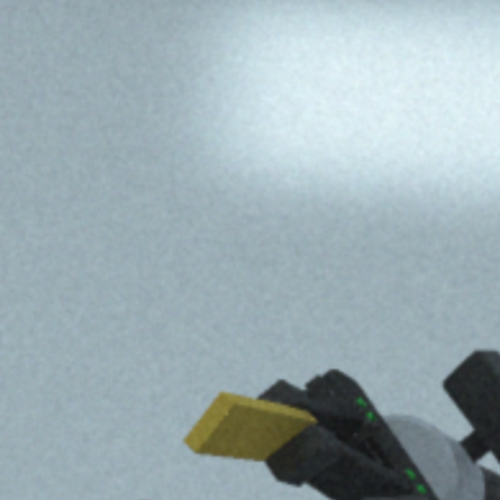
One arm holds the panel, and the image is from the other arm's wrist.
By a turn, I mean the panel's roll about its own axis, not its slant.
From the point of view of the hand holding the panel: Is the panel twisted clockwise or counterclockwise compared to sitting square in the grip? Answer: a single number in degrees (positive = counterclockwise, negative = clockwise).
-12.6
